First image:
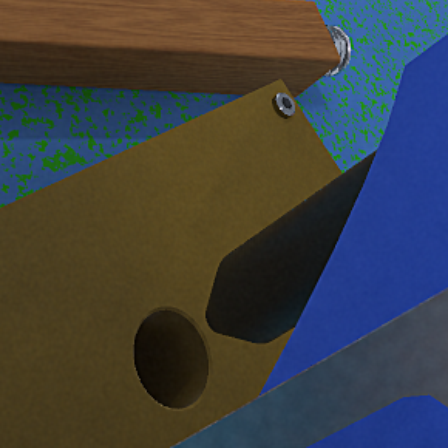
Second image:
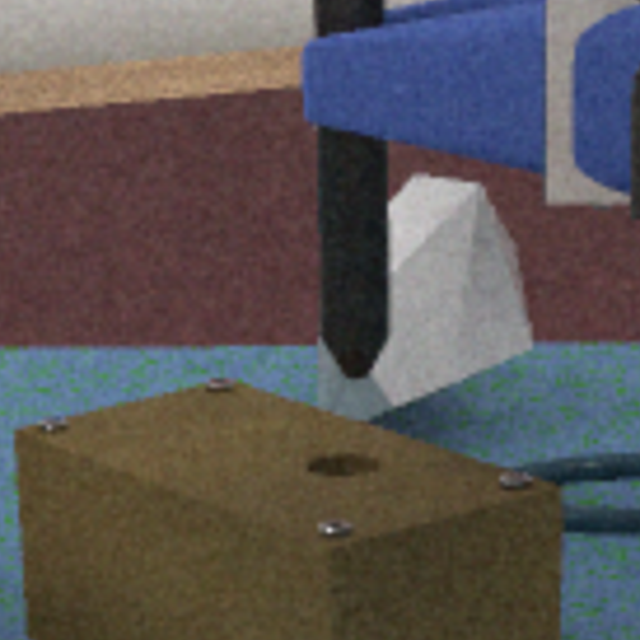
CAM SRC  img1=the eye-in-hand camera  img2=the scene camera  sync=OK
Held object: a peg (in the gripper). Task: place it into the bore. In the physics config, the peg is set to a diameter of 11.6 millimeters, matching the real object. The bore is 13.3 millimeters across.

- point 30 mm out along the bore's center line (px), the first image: (312, 266)
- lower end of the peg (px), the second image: (356, 376)
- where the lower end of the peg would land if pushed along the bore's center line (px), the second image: (358, 473)
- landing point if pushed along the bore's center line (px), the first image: (141, 367)
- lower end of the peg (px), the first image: (217, 317)
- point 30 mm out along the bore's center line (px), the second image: (341, 293)
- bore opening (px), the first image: (173, 356)
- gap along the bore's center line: 17.0 mm
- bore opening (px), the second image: (345, 464)
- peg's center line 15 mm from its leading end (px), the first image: (293, 268)

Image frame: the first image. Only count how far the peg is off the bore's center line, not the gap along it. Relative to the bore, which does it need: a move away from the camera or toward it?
away

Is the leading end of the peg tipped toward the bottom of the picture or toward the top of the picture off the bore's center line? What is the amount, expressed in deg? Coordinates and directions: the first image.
0°

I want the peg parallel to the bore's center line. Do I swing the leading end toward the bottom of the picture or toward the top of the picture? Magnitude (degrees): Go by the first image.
0°
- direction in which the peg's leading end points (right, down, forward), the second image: [0.08, 0.91, 0.41]
